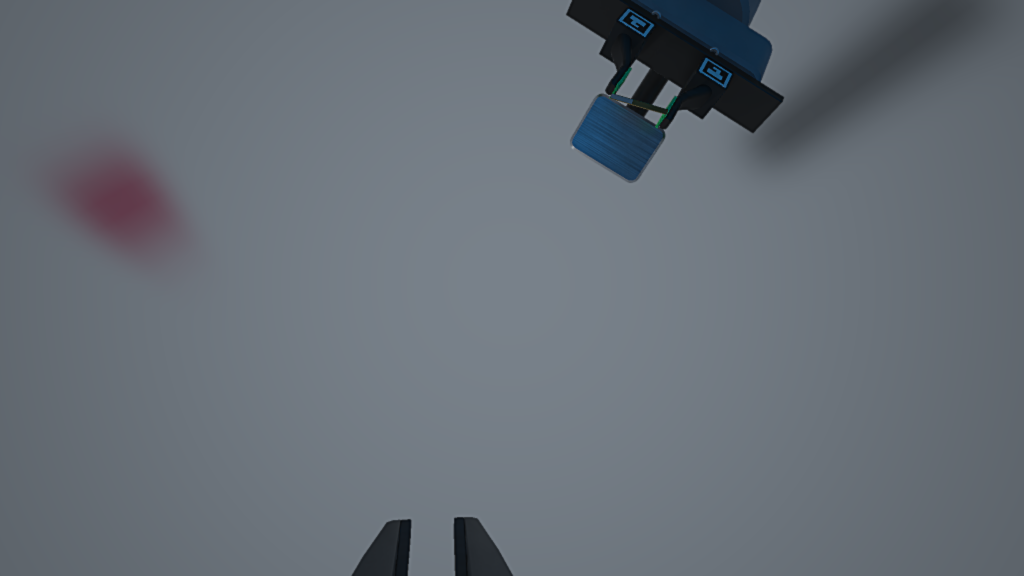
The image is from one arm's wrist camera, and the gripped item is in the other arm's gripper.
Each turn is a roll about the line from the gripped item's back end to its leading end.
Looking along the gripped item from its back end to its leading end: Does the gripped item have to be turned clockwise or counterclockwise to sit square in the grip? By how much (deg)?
15° counterclockwise
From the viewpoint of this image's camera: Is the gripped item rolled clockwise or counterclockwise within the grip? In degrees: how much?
15° counterclockwise
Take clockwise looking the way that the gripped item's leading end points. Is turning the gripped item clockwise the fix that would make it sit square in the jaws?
no
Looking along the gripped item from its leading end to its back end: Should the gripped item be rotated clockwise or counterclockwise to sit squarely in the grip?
clockwise
